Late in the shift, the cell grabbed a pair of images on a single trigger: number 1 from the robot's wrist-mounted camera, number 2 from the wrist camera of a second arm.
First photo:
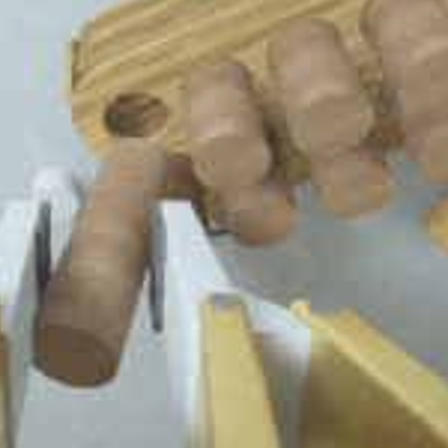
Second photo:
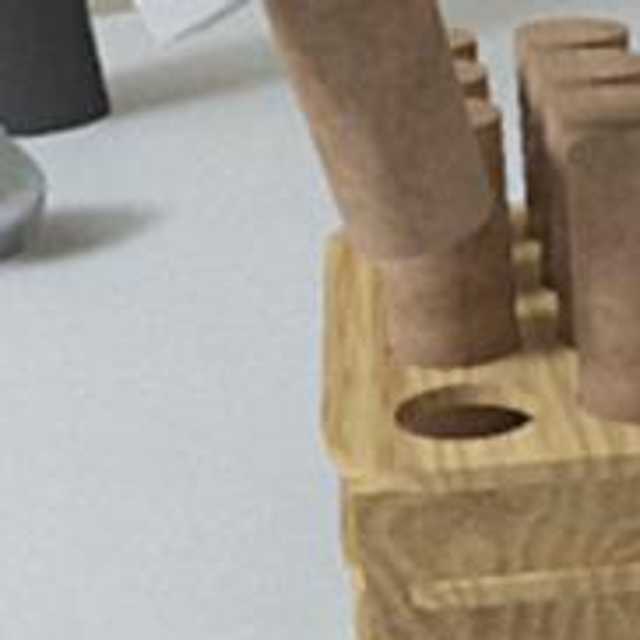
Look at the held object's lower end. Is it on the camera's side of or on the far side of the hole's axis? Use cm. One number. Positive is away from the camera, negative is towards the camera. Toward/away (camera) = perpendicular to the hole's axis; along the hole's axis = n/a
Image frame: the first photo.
-0.37
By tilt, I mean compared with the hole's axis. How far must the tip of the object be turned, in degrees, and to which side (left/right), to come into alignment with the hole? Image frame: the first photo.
14 degrees, left
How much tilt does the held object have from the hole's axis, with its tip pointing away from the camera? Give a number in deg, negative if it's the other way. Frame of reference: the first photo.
6
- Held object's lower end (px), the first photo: x=139, y=168
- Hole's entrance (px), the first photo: x=136, y=120
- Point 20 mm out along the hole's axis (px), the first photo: x=138, y=165
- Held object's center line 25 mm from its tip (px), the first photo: x=116, y=230
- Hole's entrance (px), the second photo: x=466, y=411
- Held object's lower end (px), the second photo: x=420, y=217
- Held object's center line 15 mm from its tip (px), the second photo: x=382, y=100
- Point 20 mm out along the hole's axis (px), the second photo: x=451, y=262
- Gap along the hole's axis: 2.53 cm
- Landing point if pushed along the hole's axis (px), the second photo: x=441, y=408
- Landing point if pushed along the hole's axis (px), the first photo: x=136, y=109
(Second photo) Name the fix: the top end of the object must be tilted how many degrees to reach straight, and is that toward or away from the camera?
11 degrees away from the camera
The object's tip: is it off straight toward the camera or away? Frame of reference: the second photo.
Away, by 11°.
